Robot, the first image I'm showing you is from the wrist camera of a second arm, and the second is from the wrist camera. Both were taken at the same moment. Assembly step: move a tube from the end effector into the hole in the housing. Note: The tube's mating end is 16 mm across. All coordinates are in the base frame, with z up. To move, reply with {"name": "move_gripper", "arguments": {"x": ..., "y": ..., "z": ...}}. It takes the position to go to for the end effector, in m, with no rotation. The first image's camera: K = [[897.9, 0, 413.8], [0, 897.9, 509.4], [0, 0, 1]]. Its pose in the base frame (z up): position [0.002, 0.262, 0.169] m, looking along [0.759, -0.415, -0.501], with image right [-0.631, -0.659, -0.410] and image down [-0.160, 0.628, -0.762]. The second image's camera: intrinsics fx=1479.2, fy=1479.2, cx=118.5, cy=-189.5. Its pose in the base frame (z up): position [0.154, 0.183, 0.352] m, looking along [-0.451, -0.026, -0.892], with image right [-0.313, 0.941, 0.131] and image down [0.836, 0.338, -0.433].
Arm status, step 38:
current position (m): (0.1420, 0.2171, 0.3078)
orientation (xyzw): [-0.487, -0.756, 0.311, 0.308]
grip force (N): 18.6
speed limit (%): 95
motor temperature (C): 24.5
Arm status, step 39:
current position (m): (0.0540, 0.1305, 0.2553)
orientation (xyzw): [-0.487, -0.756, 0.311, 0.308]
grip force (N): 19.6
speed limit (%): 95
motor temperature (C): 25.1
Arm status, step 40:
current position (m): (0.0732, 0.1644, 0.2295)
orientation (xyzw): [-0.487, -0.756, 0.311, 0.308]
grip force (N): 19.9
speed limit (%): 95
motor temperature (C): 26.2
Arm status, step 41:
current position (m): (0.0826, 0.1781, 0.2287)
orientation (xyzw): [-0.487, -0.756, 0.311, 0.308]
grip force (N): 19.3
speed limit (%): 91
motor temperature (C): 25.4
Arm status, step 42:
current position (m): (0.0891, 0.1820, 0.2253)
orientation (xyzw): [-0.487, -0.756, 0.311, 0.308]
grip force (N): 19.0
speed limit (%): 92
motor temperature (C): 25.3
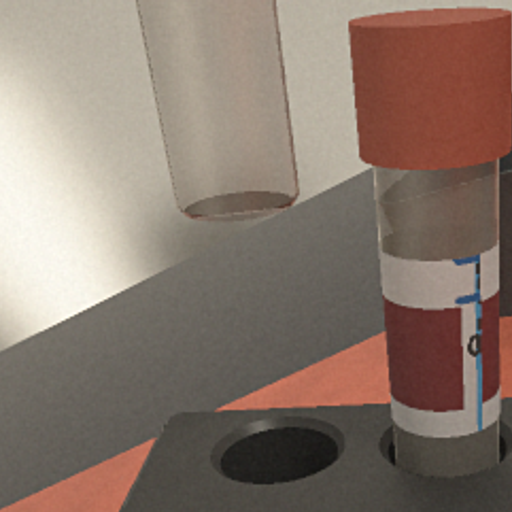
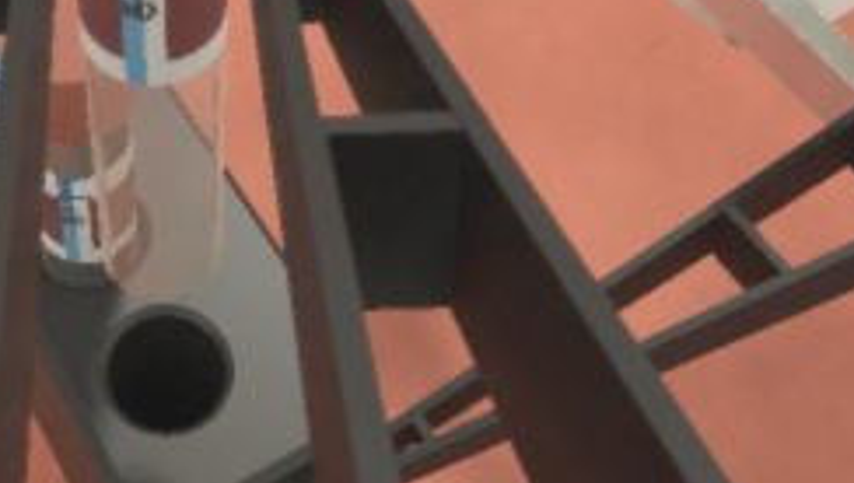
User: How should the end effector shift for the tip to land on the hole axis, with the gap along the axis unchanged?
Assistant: {"name": "move_gripper", "arguments": {"x": 0.0891, "y": 0.1820, "z": 0.2253}}
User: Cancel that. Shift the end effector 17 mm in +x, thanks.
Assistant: {"name": "move_gripper", "arguments": {"x": 0.1061, "y": 0.1820, "z": 0.2253}}
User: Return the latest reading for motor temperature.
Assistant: 25.3 C
